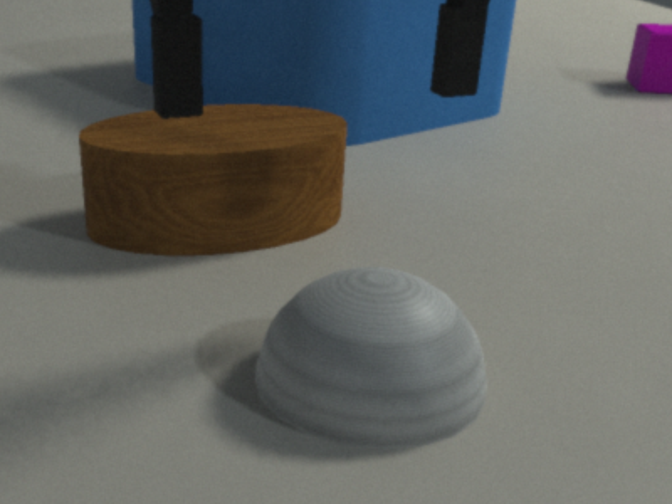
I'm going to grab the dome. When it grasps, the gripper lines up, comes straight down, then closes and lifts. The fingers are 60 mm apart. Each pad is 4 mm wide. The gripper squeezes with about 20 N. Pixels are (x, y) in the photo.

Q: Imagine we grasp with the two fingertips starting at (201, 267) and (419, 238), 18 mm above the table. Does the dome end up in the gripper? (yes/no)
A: no
